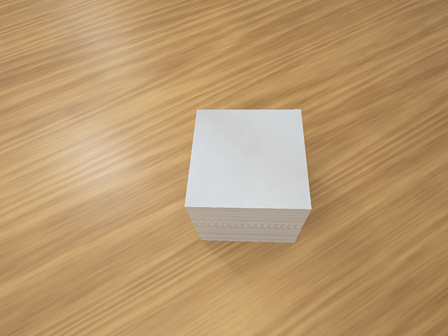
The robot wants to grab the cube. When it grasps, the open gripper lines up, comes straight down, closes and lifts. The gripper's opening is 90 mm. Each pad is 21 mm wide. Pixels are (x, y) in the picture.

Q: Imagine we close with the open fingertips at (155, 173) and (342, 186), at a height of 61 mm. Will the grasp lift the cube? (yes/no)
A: no
